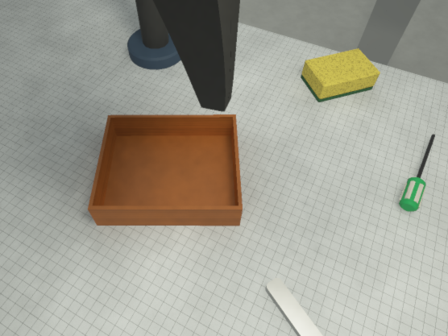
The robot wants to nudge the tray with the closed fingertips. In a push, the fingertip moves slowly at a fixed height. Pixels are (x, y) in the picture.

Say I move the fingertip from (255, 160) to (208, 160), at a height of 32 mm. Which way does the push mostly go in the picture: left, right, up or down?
left

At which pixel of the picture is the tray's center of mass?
(170, 170)

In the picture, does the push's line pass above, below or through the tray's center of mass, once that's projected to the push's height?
Through it

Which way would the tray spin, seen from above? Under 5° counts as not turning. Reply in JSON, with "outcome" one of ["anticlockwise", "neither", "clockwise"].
{"outcome": "neither"}
